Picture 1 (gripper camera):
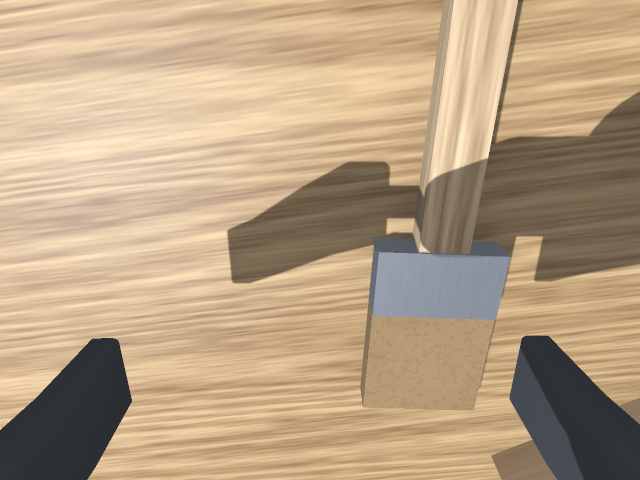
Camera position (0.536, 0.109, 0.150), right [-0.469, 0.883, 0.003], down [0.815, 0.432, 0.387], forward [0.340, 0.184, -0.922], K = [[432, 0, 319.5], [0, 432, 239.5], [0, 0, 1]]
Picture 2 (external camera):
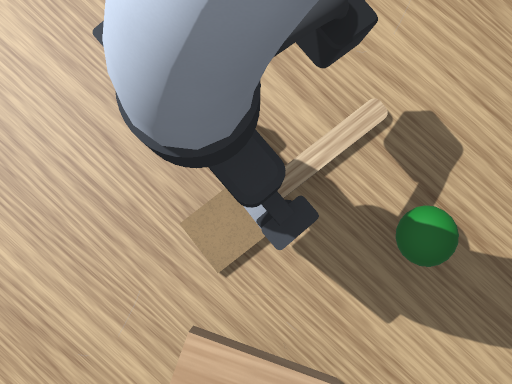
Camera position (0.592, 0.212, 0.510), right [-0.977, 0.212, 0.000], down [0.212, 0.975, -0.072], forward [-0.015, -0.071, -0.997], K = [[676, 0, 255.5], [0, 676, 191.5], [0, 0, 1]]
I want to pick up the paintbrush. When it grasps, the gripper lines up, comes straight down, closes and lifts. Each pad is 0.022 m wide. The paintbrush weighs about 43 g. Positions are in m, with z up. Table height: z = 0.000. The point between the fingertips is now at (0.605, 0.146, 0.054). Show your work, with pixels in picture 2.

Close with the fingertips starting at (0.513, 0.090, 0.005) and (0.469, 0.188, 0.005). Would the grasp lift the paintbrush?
Open fingertips: (324, 62) and (409, 175)
Their height above the table: 0.005 m
Way in: clear.
The fingers overlap it by 0.007 m from their tips.
Width at the pads: 0.017 m
Once gripped, the pads press on it head-on.
Weight: about 43 g
Center of mass: (273, 190), 0.089 m horizontally from the middle of where it's gripped
The pads can hold that.
Answer: Yes
